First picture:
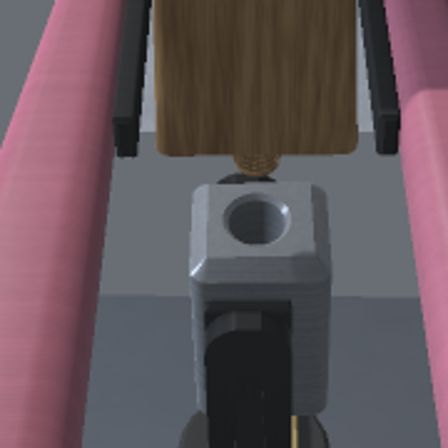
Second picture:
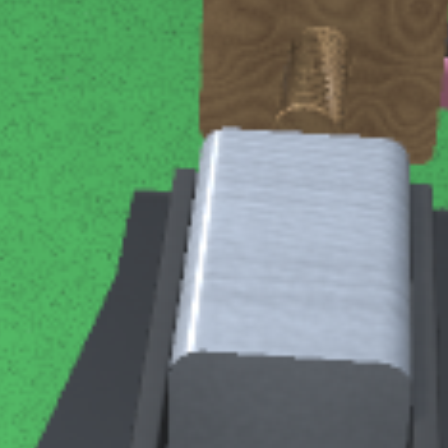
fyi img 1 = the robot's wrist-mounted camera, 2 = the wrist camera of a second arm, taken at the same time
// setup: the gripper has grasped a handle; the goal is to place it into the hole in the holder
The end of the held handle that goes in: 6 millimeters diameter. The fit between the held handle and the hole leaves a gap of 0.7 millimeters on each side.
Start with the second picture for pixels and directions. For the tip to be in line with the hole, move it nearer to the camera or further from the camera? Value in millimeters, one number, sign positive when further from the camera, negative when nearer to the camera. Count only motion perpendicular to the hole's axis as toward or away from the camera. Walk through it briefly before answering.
The second picture: tip at (305, 134), hole at (301, 206)
The first picture: tip at (256, 158), hole at (256, 218)
Let g be the gap along the axis, d the offset away from the second picture's camera, and s the offset to the right in the second picture
s ≈ 0.0 mm
In the second picture it looks 6.1 mm out along the axis: 0.58 g - 0.81 d = 6.1
In the first picture it looks 0.1 mm across the axis (right is positive): 1.0 d = 0.1
Solving: g = 10.7 mm, d = 0.1 mm
=> -0.1
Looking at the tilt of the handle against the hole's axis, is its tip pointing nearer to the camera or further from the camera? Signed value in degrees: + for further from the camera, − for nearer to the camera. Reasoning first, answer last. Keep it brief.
Tip at (305, 134)
20 mm back along its center line: (329, 18)
If it were straight, that would be at (313, 17)
The difference has a component of 0.0 px nearer to the camera
At about 9.25 px/mm, that's 0.0 / 9.25 = 0.0 mm
Its rear end leans asin(0.0 / 20) = 0° that way
=> 0
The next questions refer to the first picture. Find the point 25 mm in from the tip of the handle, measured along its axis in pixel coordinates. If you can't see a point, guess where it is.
(254, 9)
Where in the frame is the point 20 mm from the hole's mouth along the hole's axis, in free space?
(255, 102)
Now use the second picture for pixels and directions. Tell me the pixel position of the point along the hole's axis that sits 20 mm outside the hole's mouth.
(309, 76)
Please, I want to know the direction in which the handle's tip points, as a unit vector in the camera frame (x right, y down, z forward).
[-0.12, 0.53, -0.84]
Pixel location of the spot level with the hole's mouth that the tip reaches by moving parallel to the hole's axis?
(301, 207)
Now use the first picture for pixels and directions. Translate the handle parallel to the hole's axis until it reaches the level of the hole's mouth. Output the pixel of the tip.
(257, 219)
